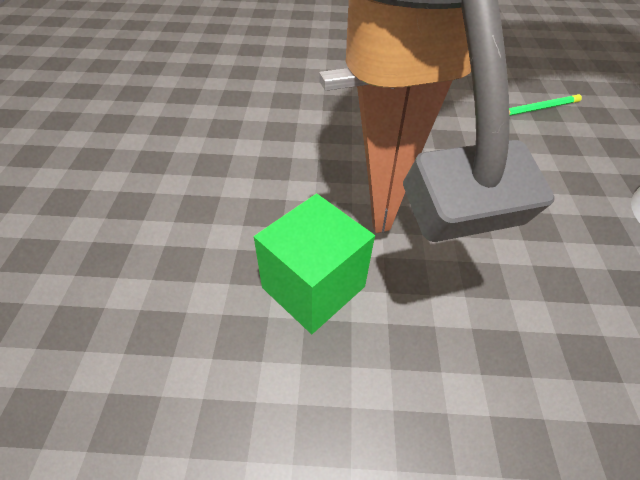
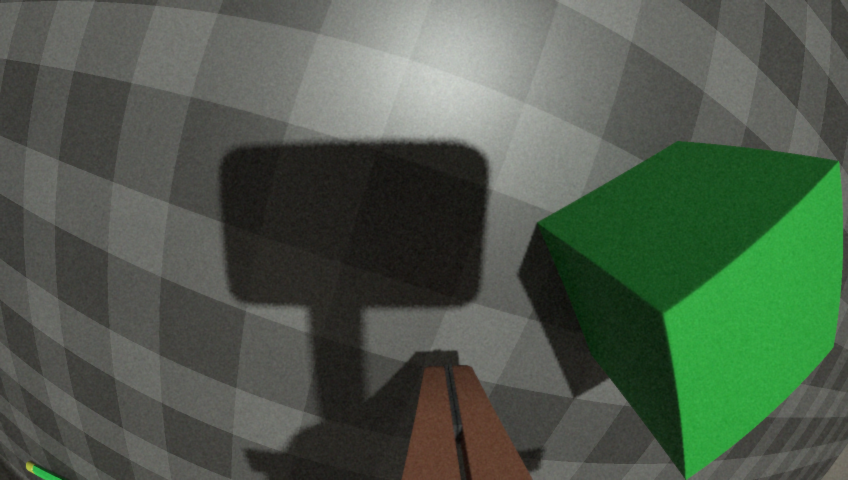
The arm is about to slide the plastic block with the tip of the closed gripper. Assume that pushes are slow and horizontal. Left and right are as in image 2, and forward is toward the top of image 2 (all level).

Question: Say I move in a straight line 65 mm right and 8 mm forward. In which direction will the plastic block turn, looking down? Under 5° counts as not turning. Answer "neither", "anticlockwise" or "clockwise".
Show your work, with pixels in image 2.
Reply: The push goes from [447, 373] to [658, 330].
In image 2, it goes mostly right.
The center of mass is at [697, 285]. Projected to the push's height, it's at [664, 266].
The push's line passes below the center of mass.
Pushing right, below the center of mass, turns it counterclockwise.
Answer: anticlockwise

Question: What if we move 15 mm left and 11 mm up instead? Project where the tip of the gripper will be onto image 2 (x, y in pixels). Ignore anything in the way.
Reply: [390, 398]

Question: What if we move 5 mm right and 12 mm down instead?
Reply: [461, 349]

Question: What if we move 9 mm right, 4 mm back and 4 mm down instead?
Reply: [476, 374]

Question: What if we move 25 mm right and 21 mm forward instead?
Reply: [544, 297]
